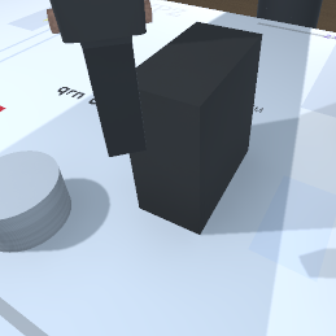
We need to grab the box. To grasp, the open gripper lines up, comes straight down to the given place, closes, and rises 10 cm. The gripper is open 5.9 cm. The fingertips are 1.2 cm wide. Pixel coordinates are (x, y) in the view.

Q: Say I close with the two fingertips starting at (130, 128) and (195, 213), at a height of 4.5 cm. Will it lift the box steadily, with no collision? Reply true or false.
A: false
